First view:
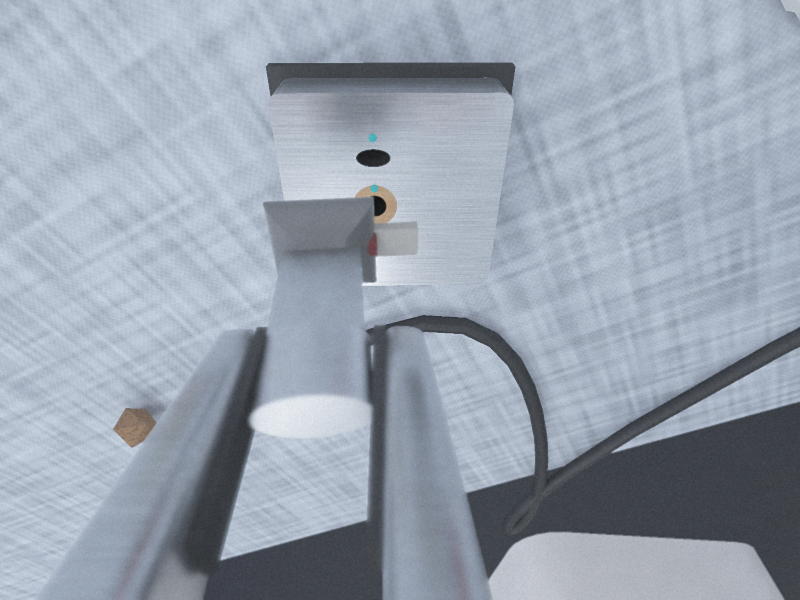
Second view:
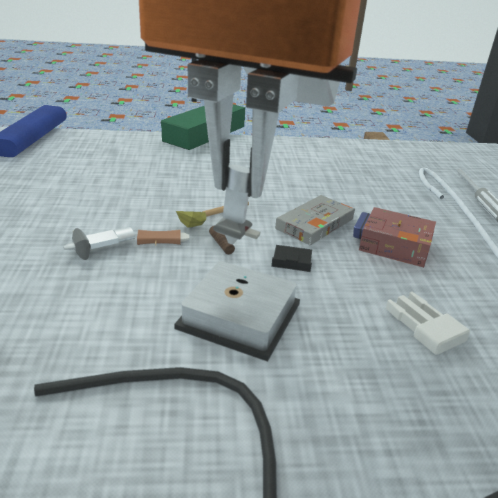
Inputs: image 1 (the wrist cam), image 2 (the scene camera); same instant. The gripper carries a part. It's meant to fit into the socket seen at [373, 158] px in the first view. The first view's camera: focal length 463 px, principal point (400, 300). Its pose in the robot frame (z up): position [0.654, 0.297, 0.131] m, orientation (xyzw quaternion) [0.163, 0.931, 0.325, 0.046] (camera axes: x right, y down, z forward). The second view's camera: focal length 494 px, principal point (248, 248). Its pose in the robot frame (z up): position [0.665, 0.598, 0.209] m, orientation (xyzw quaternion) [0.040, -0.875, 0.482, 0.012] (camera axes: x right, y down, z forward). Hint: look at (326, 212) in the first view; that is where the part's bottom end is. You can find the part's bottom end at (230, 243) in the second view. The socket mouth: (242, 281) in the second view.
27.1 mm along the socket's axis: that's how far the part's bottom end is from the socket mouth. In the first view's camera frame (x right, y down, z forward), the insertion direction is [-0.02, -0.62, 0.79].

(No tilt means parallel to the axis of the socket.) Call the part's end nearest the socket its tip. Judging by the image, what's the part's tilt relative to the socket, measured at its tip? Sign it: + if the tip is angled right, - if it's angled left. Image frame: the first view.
-4°

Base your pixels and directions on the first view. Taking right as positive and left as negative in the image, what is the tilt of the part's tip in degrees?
-4°

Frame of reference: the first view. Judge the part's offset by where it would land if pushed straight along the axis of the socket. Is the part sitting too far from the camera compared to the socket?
Yes

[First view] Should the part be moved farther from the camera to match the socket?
No

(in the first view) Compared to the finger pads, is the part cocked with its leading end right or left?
Left
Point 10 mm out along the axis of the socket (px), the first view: (372, 174)
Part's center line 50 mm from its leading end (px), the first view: (313, 408)
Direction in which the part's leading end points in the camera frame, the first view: [-0.09, -0.62, 0.78]
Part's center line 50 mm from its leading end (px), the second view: (240, 170)
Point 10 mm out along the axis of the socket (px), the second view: (242, 268)
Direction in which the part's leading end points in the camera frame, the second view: [-0.13, 0.82, 0.56]
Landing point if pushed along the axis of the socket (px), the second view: (229, 278)
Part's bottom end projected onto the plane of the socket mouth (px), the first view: (337, 161)

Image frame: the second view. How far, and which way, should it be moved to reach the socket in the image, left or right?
8.6 mm right

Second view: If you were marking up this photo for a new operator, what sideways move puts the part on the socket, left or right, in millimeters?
Right, 8.6 mm
